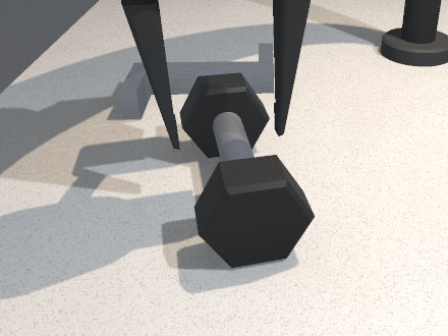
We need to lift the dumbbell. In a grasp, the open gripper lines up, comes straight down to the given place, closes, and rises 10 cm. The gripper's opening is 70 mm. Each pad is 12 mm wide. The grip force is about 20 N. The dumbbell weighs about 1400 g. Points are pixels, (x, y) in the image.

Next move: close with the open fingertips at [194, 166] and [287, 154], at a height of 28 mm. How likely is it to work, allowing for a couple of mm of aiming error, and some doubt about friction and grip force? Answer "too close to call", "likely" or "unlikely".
likely
